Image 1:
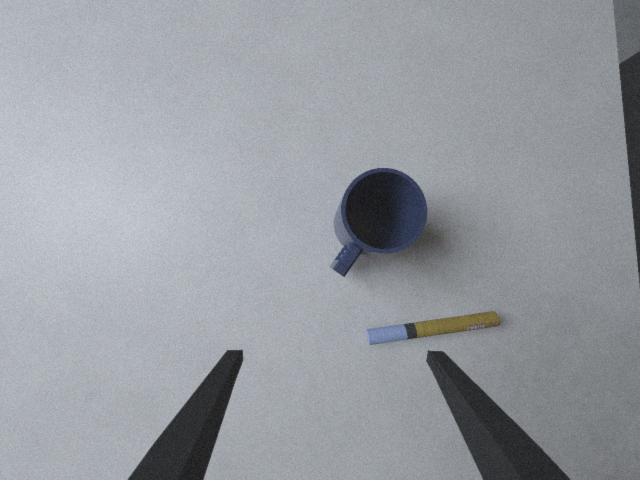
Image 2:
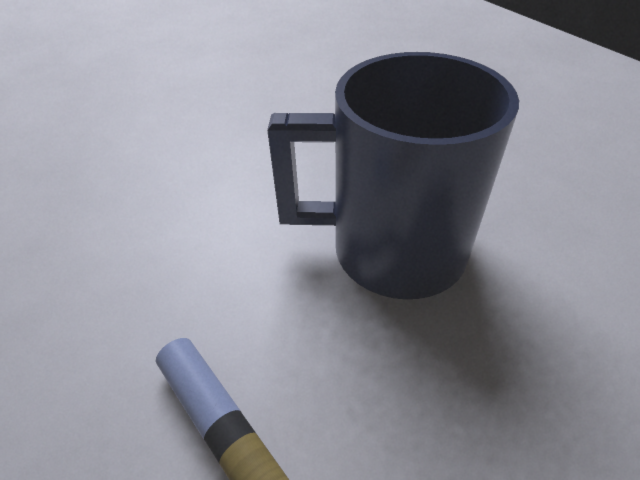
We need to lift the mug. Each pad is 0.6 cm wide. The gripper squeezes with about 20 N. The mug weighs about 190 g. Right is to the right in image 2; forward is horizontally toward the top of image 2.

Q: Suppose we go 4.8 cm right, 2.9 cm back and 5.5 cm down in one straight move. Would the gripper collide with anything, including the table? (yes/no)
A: no
